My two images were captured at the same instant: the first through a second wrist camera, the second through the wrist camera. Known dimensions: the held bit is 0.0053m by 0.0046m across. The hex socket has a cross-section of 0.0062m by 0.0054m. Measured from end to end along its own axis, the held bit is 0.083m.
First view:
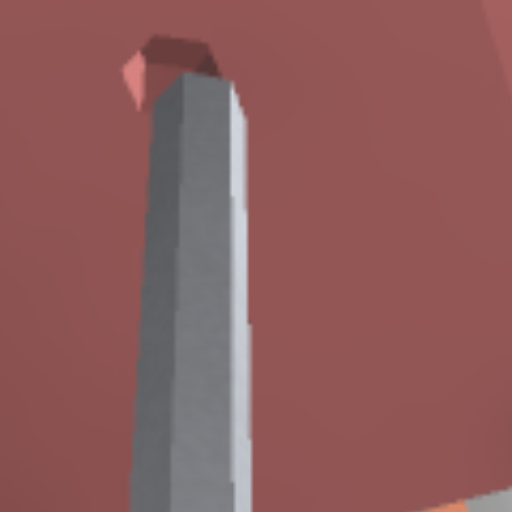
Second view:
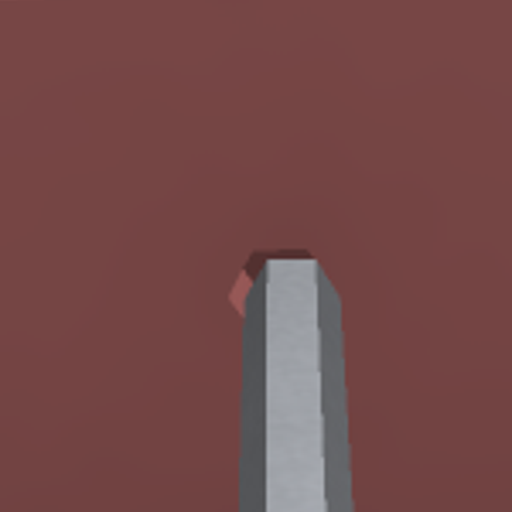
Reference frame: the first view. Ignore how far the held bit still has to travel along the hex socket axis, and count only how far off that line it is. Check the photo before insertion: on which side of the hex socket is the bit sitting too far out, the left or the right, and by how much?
The right, 2 mm
